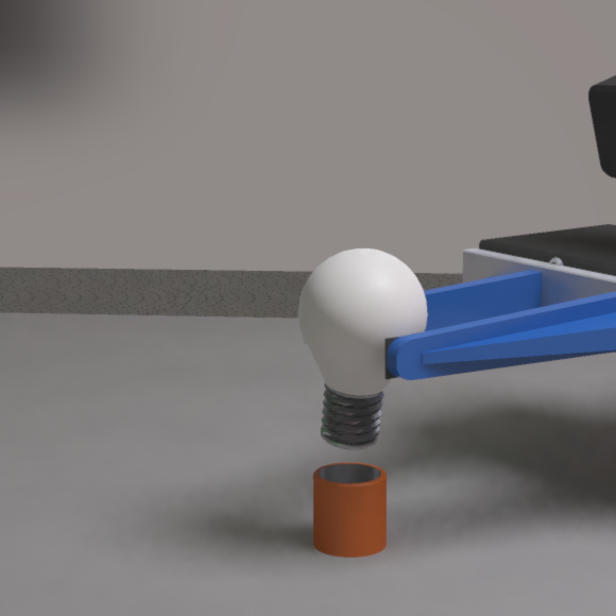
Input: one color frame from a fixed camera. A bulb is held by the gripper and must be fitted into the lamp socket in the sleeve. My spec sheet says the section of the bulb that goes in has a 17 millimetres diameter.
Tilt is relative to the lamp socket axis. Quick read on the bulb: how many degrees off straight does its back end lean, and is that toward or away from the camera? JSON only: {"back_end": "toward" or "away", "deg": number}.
{"back_end": "toward", "deg": 9.3}

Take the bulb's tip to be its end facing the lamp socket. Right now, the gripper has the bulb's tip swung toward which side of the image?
Left

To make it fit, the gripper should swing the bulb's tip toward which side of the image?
Right

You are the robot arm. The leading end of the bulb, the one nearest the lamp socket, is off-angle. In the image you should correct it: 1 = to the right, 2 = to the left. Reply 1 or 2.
1

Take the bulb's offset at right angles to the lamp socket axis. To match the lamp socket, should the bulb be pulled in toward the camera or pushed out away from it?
Pushed out

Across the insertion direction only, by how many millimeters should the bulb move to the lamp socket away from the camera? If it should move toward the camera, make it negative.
+3 mm
